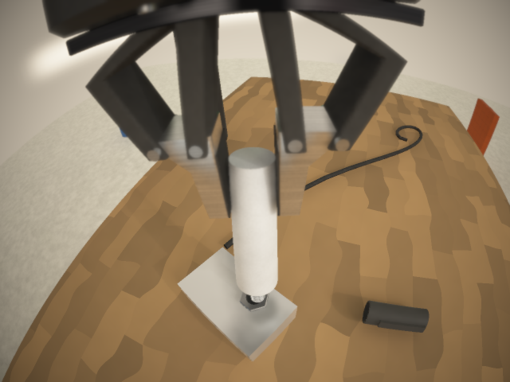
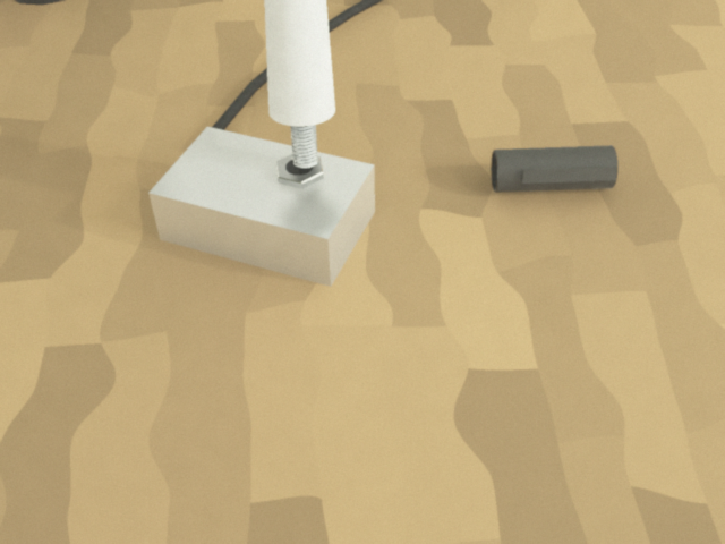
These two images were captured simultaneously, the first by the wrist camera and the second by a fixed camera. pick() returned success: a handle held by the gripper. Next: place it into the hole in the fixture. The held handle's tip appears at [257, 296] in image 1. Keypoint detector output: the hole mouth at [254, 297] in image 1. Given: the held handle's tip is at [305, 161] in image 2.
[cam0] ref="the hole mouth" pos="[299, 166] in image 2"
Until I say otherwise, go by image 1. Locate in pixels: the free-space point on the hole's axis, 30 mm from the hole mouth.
[249, 277]
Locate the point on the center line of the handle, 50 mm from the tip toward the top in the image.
[255, 249]
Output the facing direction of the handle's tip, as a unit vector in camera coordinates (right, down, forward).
[0.01, 0.80, 0.60]
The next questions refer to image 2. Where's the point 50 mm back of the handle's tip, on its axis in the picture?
[297, 41]
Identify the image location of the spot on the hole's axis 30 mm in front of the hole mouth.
[293, 102]
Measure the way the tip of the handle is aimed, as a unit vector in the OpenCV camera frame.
[0.01, 0.79, 0.61]
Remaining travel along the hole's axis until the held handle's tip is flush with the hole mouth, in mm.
2 mm
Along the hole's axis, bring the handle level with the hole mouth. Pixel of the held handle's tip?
[305, 165]
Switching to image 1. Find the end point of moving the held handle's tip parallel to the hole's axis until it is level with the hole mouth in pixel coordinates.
[257, 297]
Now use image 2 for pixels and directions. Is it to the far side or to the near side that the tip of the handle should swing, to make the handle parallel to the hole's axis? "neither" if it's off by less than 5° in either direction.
far side
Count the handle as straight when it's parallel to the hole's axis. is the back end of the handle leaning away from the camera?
yes
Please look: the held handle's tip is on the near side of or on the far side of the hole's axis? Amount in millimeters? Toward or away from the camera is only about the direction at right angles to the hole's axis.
far side, 1 mm
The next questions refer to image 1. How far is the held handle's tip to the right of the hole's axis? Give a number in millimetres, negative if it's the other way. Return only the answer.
3
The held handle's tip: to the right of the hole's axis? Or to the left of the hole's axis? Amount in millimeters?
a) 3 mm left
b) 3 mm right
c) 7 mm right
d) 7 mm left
b
